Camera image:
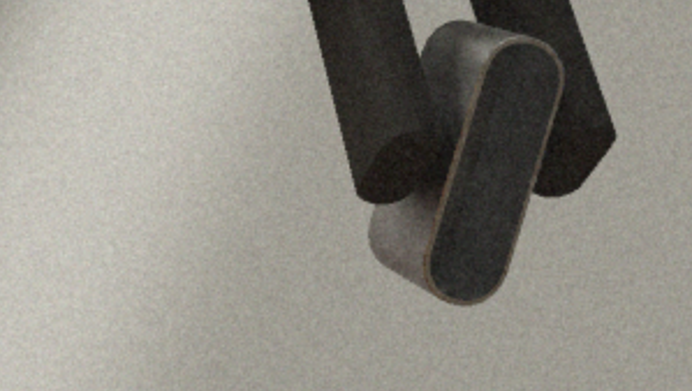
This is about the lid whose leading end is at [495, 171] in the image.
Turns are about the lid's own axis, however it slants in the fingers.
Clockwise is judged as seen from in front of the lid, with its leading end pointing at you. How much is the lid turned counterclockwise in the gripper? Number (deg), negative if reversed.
-16
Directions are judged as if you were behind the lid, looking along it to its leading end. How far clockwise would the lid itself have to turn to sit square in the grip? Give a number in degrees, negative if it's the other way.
16
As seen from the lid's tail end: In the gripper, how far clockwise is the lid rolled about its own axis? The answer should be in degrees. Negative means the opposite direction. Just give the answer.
-16
